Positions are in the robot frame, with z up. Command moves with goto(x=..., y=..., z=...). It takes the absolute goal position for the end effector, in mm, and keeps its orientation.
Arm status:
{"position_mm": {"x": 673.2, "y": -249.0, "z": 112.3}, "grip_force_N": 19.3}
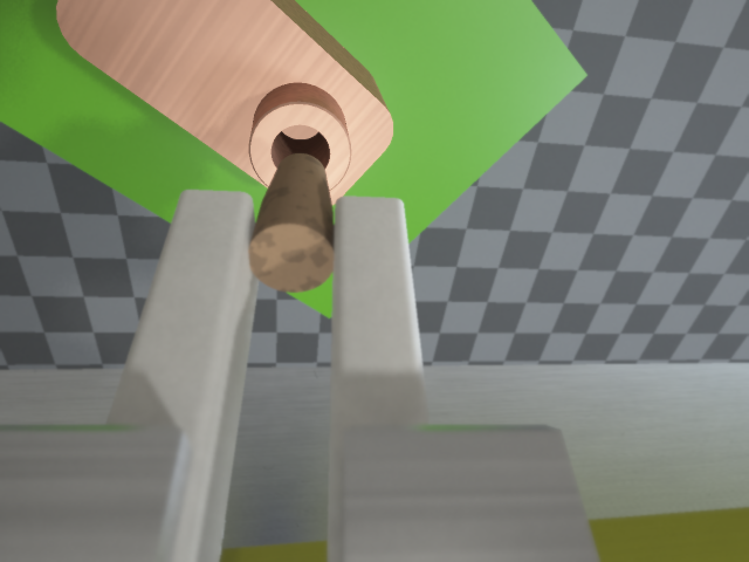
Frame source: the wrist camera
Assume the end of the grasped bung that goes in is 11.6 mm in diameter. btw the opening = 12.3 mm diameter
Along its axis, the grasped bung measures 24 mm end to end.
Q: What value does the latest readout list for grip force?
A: 19.3 N
